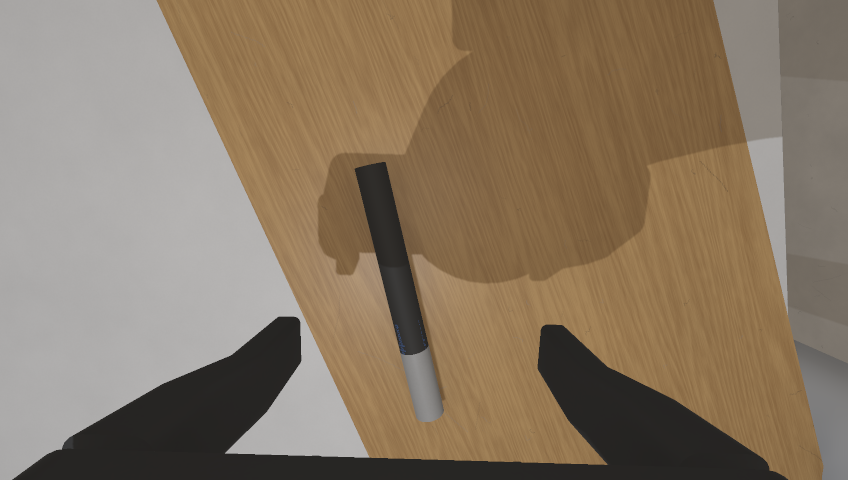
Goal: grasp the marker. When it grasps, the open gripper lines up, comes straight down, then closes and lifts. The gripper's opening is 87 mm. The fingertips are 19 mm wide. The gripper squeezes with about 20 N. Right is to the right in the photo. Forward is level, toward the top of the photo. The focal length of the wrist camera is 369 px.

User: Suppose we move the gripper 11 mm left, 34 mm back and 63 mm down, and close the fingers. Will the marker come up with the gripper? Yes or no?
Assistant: Yes

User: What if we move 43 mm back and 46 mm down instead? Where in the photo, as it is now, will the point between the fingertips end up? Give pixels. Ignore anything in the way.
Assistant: [421, 384]

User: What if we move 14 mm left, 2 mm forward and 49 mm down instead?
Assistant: [393, 297]

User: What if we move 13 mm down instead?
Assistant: [420, 330]

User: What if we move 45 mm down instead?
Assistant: [421, 303]

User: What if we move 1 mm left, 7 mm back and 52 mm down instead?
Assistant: [419, 311]

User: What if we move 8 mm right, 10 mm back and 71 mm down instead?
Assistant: [436, 305]

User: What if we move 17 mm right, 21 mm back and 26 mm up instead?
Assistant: [473, 447]
